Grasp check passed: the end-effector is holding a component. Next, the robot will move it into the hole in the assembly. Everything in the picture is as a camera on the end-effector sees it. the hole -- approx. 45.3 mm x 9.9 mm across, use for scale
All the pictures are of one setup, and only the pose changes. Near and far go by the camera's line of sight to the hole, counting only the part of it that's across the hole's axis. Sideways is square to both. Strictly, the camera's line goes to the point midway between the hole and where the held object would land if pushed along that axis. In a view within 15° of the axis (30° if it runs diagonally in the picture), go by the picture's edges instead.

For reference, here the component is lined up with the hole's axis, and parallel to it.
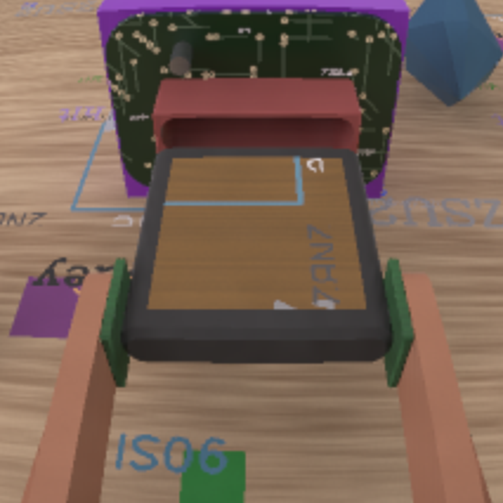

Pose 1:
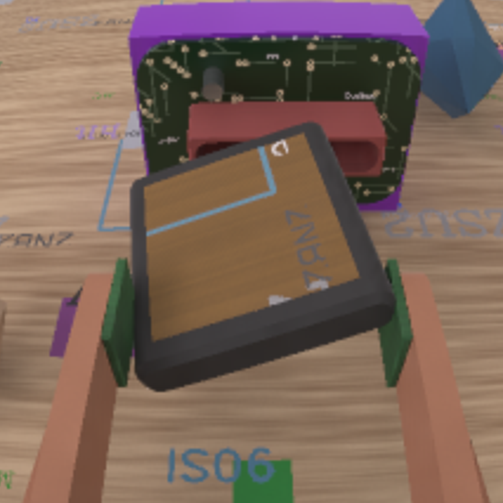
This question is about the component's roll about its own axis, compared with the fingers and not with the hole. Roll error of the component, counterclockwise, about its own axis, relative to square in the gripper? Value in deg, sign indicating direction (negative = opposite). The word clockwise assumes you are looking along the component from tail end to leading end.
16

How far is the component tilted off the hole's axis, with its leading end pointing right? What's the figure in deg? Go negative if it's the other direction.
-7
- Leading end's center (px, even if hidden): (226, 162)
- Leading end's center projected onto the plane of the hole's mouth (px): (226, 131)

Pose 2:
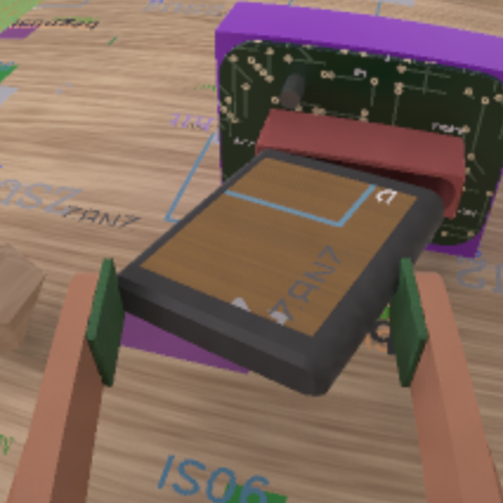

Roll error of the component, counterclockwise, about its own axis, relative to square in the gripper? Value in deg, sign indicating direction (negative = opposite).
8

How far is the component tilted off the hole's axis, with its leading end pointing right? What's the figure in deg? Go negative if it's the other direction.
21
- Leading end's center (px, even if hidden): (348, 182)
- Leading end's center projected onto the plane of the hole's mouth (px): (352, 163)

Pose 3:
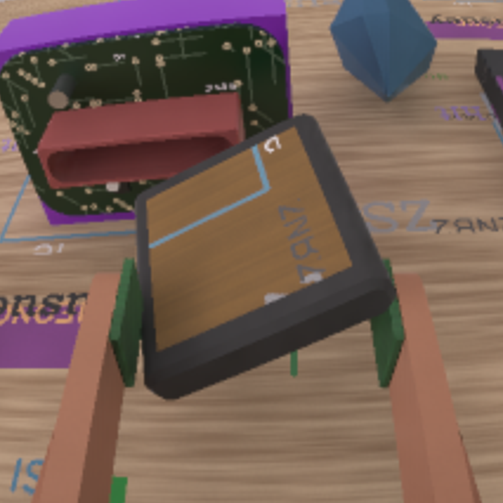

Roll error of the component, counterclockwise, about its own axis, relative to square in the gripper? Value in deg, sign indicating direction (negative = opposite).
25

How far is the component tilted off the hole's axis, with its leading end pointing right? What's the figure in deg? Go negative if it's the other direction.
-10
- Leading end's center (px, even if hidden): (225, 165)
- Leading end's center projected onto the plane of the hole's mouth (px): (226, 150)

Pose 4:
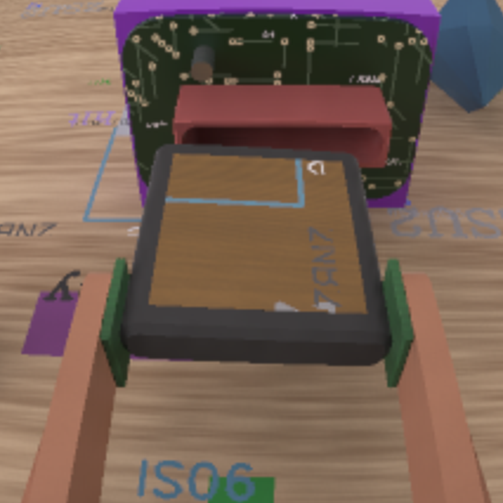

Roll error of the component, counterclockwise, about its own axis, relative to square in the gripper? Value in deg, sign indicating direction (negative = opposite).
-3

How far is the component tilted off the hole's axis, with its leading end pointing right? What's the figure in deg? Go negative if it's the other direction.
0
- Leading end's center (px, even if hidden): (257, 161)
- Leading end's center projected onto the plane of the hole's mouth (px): (257, 151)

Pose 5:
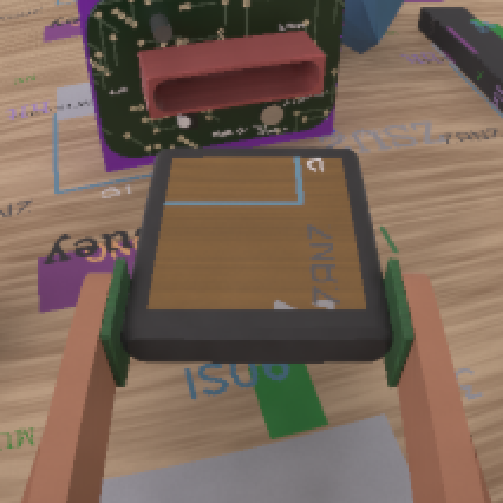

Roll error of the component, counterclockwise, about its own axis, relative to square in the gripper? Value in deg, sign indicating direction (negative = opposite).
0

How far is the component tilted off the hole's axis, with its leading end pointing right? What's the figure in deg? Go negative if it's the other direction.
15
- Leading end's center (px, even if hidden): (257, 161)
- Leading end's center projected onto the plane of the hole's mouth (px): (221, 89)

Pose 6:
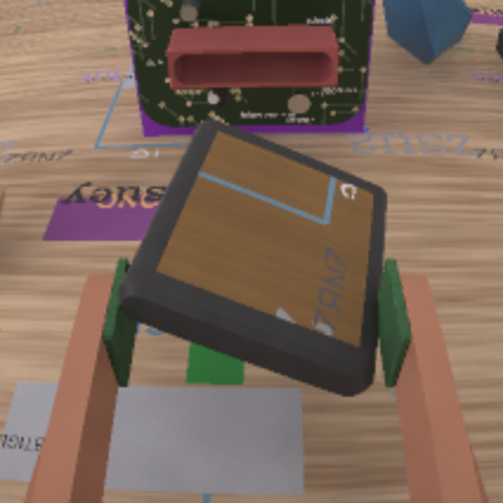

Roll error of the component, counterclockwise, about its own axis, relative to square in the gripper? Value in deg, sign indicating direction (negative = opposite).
-19

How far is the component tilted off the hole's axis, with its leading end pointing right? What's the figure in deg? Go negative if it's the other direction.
11
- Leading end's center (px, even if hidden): (292, 164)
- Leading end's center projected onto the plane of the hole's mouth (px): (285, 68)

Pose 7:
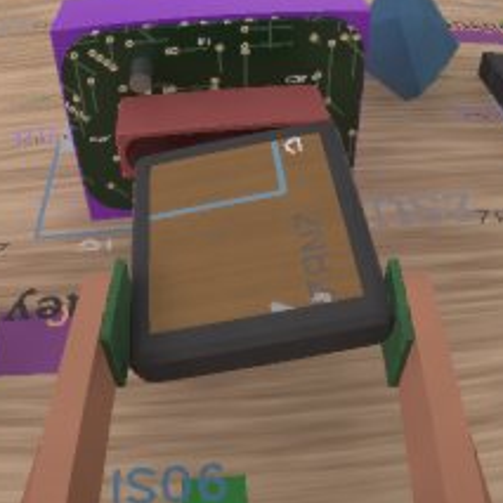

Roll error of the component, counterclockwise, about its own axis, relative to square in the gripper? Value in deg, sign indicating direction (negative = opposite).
9

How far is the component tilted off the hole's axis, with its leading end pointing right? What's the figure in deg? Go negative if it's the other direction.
1
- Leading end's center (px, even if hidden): (236, 149)
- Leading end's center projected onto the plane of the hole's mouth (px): (233, 135)
